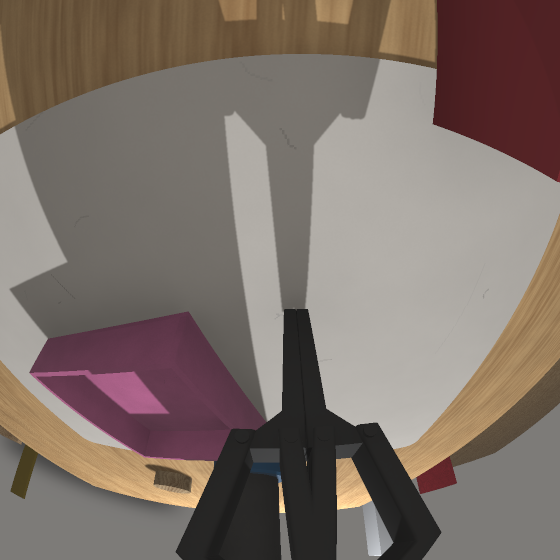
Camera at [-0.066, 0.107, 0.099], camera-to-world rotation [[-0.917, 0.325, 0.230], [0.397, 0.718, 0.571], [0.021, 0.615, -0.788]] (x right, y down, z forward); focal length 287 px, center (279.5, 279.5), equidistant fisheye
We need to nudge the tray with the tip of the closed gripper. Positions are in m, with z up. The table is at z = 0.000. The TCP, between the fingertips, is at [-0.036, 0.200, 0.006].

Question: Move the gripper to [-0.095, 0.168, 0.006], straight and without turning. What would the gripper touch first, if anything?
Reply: Nothing

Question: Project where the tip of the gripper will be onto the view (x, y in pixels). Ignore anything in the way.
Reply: [405, 221]

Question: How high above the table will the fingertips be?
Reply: 0.006 m

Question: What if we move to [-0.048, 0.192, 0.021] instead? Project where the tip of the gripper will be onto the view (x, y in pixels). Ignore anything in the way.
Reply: [317, 327]

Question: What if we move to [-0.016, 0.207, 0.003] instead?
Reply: [263, 338]

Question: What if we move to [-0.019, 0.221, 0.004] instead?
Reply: [280, 353]

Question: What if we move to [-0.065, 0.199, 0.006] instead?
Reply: [355, 301]
